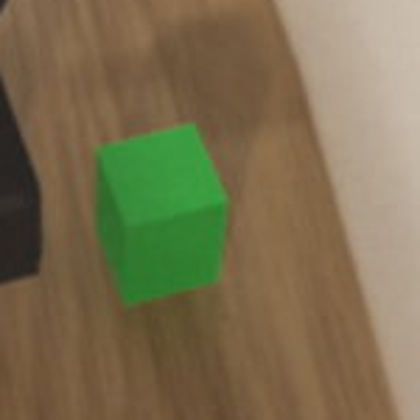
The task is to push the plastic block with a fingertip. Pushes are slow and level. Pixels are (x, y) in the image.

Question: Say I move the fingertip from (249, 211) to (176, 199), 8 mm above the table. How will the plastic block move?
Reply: It slides, and turns counterclockwise by about 20° (seen from above).
